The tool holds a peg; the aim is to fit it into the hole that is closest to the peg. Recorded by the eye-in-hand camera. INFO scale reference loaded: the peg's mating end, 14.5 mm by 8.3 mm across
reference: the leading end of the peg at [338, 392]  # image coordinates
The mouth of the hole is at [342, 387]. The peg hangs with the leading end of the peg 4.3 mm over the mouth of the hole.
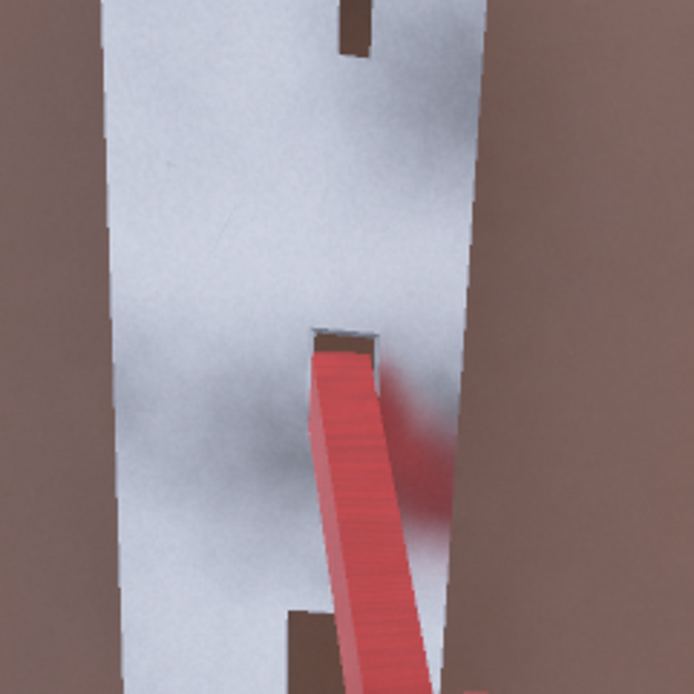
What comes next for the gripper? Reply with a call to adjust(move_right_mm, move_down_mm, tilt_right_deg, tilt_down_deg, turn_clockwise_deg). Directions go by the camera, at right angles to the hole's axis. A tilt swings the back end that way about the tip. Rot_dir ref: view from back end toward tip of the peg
adjust(0.3, 0.0, -8, -29, -1)

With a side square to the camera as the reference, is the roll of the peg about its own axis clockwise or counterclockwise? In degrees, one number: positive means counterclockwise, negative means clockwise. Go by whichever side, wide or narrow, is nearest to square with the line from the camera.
-10.2
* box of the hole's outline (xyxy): [311, 333, 374, 439]
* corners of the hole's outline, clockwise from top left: [314, 333], [374, 339], [370, 439], [311, 434]
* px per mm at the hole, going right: 6.6
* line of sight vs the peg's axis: 40.1°
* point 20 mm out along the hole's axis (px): [330, 414]
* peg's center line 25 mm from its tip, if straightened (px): [321, 428]
